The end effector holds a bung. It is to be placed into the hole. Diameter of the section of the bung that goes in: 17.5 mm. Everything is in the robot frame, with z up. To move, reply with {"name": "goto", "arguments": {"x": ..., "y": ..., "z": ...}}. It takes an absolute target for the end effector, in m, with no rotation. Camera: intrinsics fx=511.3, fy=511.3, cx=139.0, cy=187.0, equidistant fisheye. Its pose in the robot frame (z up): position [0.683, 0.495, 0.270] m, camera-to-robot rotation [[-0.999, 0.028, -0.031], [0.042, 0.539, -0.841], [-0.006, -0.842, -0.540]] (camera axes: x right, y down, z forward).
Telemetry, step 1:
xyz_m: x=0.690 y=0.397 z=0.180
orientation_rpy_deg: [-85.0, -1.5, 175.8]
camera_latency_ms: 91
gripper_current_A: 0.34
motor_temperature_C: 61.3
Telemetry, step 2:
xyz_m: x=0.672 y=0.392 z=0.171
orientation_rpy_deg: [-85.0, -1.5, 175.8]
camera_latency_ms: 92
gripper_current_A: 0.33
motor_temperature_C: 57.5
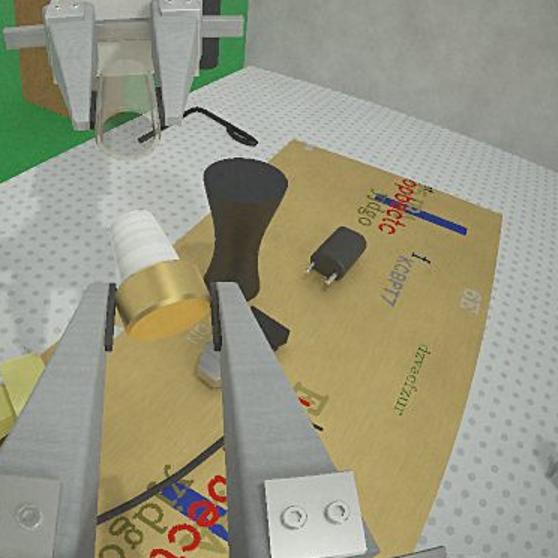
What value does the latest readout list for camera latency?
92 ms
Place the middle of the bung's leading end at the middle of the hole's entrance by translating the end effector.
{"name": "goto", "arguments": {"x": 0.672, "y": 0.364, "z": 0.187}}
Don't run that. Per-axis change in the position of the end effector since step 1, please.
x=-0.018 y=-0.005 z=-0.009
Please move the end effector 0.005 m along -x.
{"name": "goto", "arguments": {"x": 0.667, "y": 0.392, "z": 0.171}}
